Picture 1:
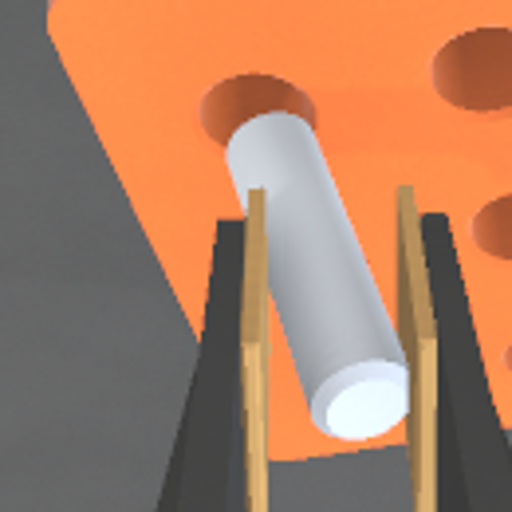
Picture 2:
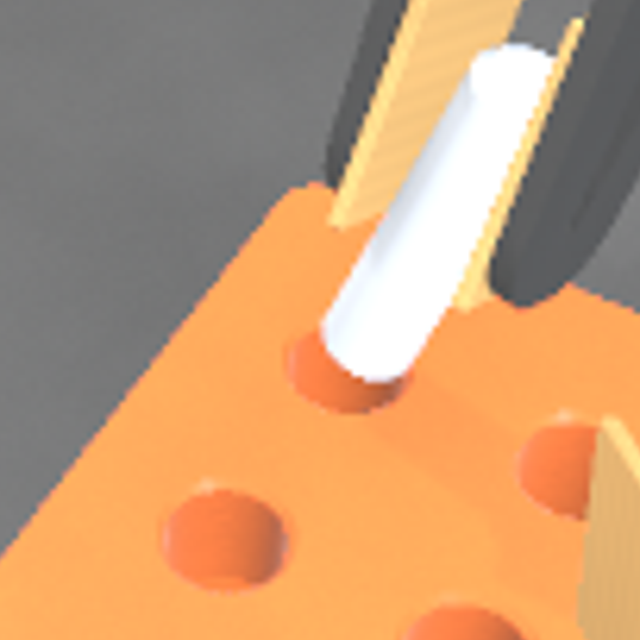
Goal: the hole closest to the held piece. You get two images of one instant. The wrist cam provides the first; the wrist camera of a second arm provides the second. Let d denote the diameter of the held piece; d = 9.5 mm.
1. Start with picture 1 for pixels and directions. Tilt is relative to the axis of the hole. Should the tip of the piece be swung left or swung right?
It should be swung right.

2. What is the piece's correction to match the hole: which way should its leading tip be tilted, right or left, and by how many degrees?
Right, 13 degrees

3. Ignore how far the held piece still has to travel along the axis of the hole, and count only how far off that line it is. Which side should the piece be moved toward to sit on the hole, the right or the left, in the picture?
left

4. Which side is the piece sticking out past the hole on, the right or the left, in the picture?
right

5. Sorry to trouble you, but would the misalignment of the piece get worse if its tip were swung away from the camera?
Yes

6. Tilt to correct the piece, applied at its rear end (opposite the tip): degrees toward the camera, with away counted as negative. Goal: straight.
-8°
